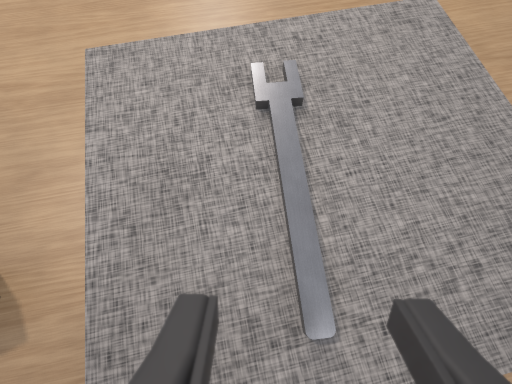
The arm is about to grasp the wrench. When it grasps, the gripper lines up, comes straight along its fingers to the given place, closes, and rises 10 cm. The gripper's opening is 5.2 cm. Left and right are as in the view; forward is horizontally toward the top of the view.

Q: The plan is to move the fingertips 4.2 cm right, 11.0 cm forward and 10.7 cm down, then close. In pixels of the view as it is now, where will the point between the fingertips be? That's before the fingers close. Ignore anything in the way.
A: (324, 160)

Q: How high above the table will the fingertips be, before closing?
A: 0.9 cm

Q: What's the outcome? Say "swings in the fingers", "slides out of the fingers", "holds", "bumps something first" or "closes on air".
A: bumps something first

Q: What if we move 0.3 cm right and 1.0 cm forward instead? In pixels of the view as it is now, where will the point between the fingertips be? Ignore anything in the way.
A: (312, 275)

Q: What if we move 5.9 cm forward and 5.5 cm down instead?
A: (280, 194)
